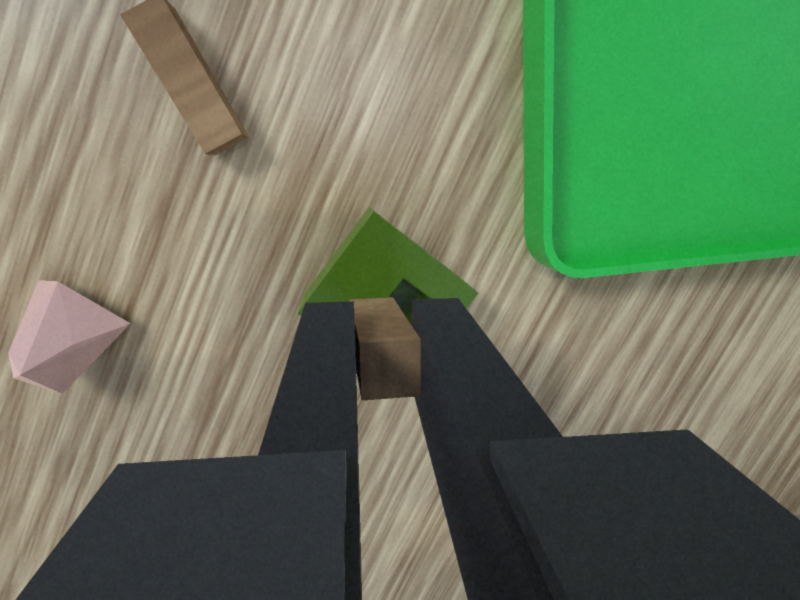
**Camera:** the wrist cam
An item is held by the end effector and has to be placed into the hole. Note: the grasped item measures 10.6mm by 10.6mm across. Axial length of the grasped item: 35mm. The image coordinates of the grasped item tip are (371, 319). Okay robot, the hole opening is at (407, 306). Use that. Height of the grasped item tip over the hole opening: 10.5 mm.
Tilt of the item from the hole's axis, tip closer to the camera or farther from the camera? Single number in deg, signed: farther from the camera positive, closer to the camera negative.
+1.6
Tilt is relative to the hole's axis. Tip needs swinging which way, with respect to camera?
Toward the camera.
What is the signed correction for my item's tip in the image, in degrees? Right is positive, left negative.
2.3°
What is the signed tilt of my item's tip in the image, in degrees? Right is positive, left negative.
-2.3°
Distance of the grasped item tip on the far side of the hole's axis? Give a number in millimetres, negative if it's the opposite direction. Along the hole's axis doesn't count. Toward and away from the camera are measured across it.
-4
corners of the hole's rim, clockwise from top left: (404, 278), (436, 302), (410, 334), (378, 311)
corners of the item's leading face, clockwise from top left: (349, 299), (392, 297), (393, 339), (350, 341)
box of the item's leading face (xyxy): [349, 297, 393, 341]
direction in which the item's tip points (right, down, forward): [-0.15, -0.21, 0.96]
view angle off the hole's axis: 17.6°
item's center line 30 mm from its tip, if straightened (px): (382, 367)
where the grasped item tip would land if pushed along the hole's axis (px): (369, 307)
